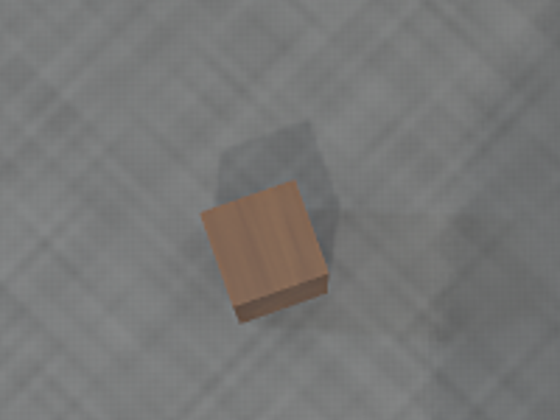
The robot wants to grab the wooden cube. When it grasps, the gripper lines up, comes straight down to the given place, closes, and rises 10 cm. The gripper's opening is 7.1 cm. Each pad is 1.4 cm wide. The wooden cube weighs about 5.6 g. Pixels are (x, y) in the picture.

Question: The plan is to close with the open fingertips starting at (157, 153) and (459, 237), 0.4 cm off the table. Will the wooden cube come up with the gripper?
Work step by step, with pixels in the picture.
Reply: Way in: clear.
The fingers overlap it by 1.7 cm from their tips.
They meet a corner or a slope.
That's too steep for friction to hold.
Answer: No
